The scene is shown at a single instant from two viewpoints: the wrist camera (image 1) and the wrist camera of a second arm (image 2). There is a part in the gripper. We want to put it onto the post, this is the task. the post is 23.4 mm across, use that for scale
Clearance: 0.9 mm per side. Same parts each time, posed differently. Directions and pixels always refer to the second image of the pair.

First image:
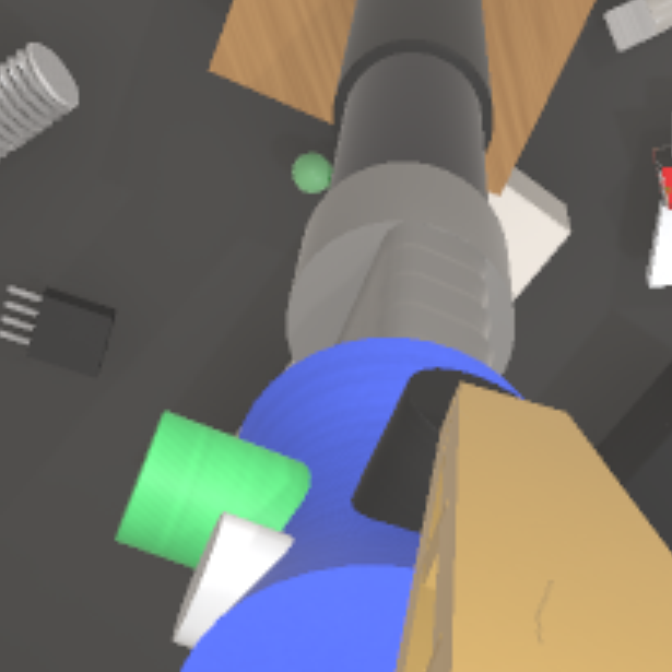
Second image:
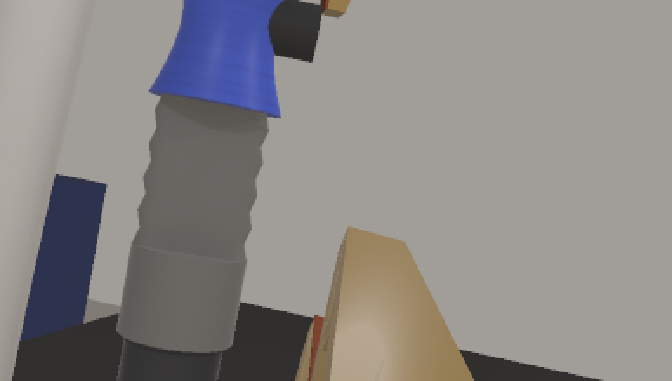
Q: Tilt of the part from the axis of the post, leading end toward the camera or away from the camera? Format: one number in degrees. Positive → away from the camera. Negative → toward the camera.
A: 0.0
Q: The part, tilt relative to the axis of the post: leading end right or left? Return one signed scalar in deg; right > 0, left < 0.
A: 0.0
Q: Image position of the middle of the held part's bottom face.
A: (175,337)
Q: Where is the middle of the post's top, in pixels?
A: (174,342)

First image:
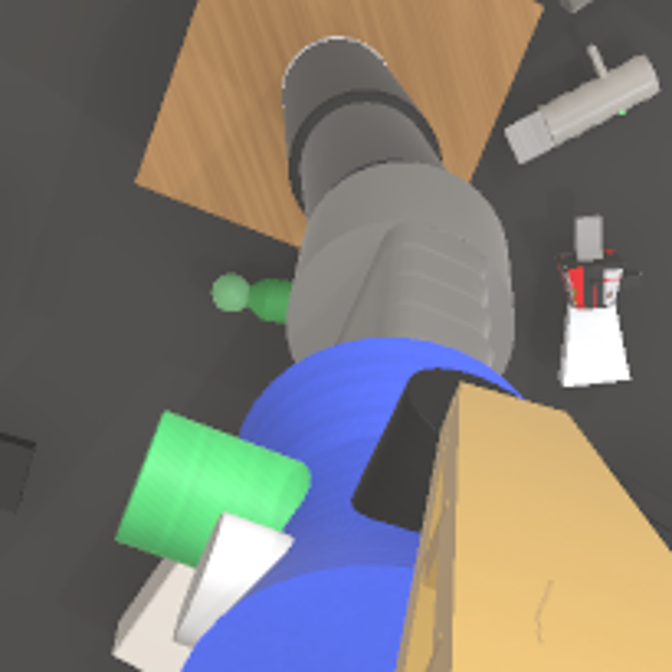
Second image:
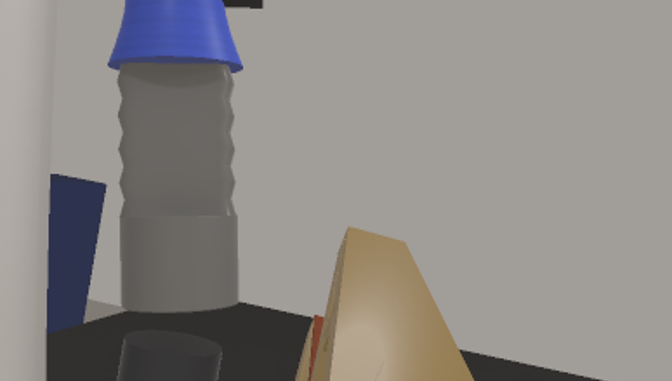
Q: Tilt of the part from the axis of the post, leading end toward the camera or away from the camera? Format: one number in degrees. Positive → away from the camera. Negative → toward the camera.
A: -3.1
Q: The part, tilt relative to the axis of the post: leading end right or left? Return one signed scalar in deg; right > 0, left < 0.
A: 10.7
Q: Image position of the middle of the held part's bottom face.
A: (181,304)
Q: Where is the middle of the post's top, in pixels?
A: (174,342)

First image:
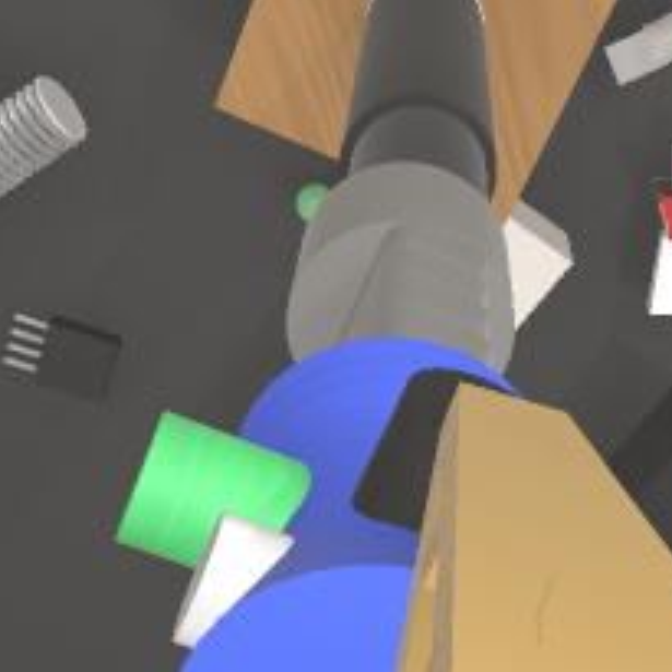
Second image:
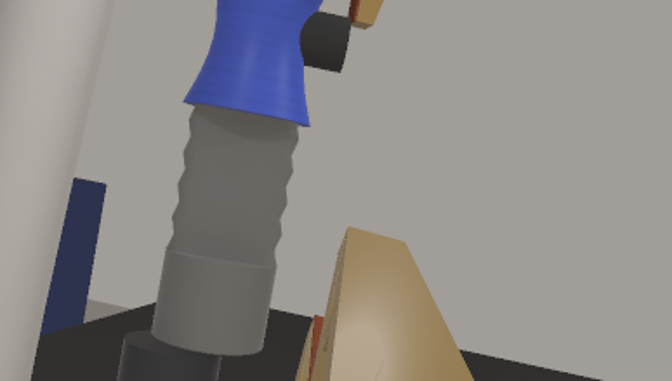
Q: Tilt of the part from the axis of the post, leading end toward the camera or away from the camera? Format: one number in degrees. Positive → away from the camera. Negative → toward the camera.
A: 0.0
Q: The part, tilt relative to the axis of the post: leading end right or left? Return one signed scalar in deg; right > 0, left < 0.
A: 0.0
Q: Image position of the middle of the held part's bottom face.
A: (207,340)
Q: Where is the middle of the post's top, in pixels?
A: (174,342)
